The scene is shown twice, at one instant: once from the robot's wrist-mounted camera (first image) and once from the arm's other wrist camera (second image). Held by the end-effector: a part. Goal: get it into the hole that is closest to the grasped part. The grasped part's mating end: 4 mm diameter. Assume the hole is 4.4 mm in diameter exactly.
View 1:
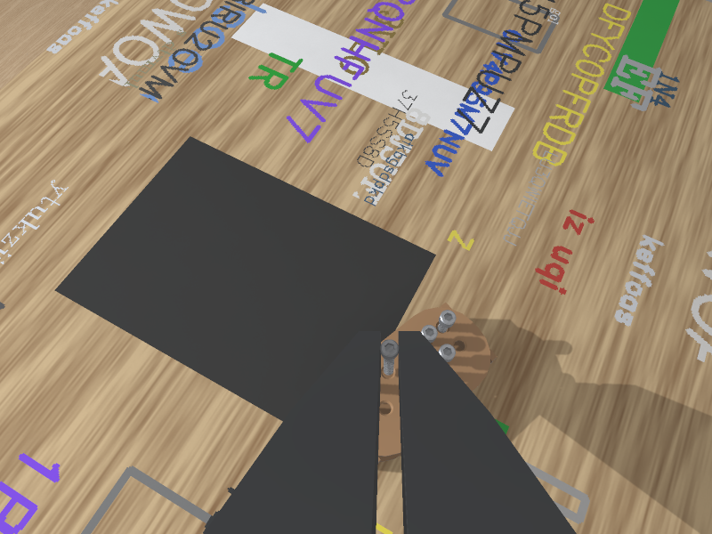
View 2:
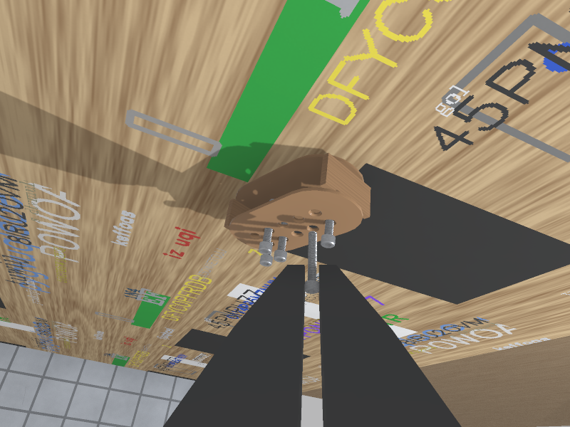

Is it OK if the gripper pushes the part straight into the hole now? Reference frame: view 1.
Not yet. Swing the part's tail end 4.2 degrees right, pivoting on its leading end. Then guide it straight in.
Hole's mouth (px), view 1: (388, 371)
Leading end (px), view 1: (388, 370)
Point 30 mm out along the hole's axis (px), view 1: (396, 348)
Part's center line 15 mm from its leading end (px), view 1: (389, 359)
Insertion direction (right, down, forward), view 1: [-0.04, 0.43, 0.90]
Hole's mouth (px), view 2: (313, 228)
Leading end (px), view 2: (312, 232)
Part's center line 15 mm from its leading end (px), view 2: (312, 262)
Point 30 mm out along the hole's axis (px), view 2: (306, 289)
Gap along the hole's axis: 0.002 m
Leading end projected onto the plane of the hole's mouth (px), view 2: (313, 228)
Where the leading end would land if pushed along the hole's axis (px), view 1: (387, 372)
